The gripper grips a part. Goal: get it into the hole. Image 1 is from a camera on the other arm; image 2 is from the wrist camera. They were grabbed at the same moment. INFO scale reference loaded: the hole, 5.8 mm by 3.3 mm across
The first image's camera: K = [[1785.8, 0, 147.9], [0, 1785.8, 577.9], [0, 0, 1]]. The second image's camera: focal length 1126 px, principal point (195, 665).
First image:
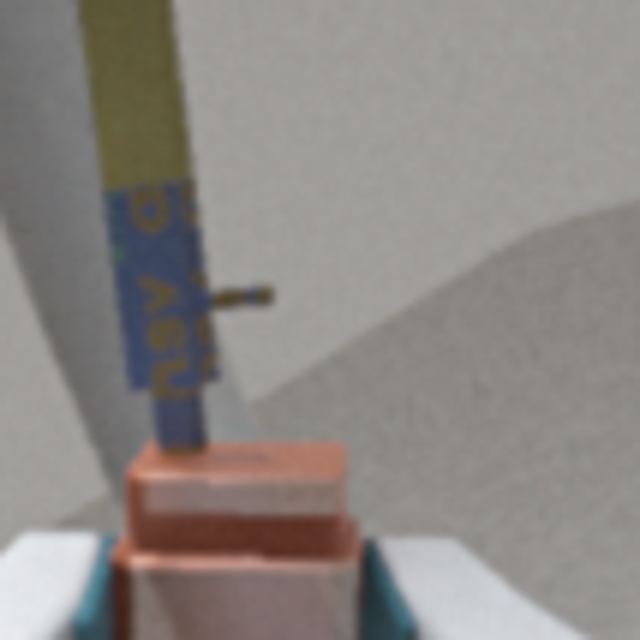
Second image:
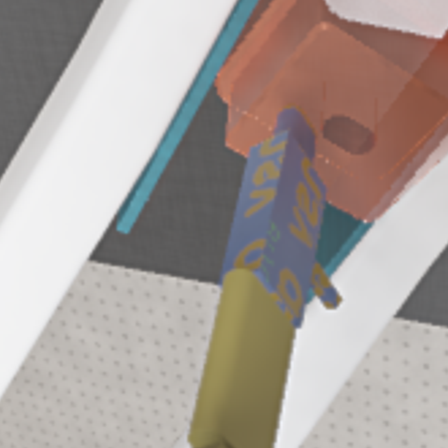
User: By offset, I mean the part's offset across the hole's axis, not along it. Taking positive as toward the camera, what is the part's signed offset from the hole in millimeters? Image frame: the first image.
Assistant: +1 mm
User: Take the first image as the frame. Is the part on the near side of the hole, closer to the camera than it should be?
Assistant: Yes
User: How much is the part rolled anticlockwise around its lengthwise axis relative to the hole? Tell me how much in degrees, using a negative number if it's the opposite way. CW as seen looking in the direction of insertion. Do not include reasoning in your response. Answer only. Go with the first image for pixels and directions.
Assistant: -23
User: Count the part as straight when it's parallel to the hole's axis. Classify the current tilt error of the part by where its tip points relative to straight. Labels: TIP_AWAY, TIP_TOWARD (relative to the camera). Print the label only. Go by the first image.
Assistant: TIP_TOWARD
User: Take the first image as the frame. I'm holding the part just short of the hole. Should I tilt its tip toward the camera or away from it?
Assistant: Away from the camera.
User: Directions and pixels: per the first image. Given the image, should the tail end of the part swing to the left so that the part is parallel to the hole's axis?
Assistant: no
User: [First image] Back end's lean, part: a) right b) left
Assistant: b
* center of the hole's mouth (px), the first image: (240, 457)
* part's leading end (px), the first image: (184, 454)
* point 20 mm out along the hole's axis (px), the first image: (242, 232)
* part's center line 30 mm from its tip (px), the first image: (139, 112)
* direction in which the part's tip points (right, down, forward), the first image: [0.13, 0.97, 0.21]
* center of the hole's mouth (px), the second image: (349, 135)
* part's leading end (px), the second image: (298, 124)
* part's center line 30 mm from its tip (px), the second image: (249, 361)
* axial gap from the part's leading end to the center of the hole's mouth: 0 mm
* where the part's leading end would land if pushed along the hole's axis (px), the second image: (298, 120)
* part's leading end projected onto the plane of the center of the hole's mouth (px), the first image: (184, 459)
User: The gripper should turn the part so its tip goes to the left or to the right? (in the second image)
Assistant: So the tip goes to the left.
